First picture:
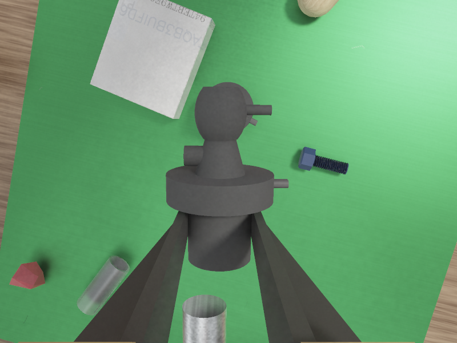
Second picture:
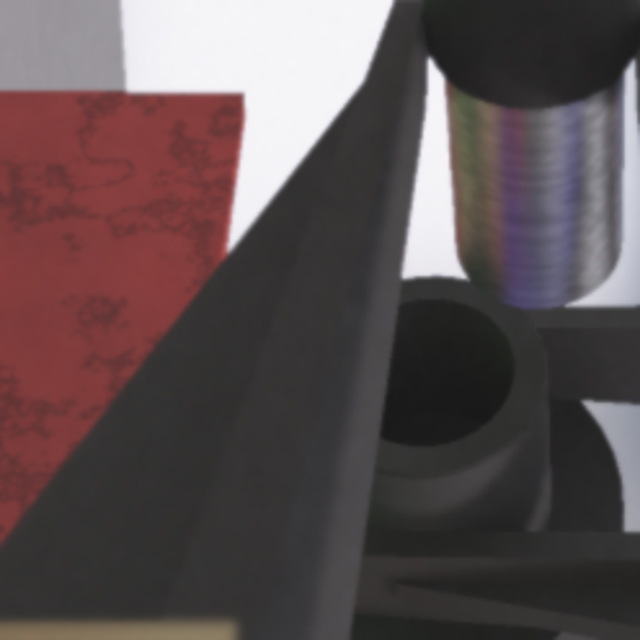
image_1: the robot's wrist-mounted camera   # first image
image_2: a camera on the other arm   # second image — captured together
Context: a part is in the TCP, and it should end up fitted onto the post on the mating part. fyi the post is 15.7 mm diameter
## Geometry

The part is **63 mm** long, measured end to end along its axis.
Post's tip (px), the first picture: [204, 305]
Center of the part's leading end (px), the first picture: [219, 257]
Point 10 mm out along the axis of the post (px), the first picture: [204, 279]
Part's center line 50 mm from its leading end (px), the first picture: [220, 124]
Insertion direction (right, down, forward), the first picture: [-0.01, 0.98, 0.21]
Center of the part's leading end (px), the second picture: [427, 370]
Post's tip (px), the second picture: [538, 240]
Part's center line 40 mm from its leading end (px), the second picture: [447, 590]
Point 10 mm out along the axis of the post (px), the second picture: [540, 307]
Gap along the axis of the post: 13.4 mm
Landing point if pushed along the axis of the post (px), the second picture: [418, 281]
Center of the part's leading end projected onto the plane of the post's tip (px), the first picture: [219, 290]
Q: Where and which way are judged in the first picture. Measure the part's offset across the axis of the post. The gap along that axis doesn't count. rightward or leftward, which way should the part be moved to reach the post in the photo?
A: leftward
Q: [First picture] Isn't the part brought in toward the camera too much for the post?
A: No
